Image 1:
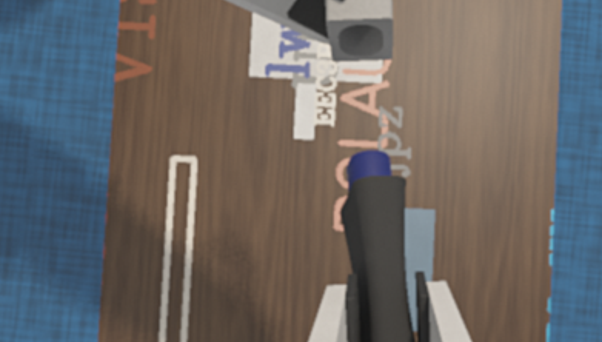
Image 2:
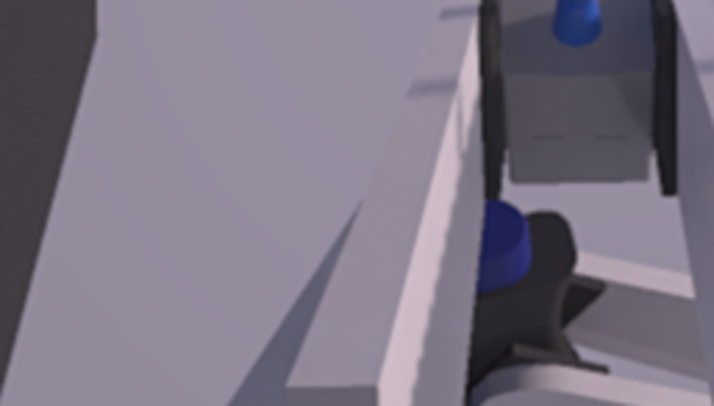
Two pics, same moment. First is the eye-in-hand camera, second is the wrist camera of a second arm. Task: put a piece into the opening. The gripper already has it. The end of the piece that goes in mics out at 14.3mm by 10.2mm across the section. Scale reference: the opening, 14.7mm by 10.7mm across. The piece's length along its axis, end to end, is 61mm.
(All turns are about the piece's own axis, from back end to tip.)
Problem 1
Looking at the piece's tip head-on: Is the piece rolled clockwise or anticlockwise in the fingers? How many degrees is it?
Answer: 12.5° anticlockwise
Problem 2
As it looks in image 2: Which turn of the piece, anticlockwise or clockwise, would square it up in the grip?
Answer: clockwise
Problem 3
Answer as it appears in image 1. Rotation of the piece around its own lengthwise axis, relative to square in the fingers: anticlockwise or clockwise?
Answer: clockwise
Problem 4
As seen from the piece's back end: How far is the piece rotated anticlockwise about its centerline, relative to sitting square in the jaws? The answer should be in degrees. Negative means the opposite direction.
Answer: -12.5
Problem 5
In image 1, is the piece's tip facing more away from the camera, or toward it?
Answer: away
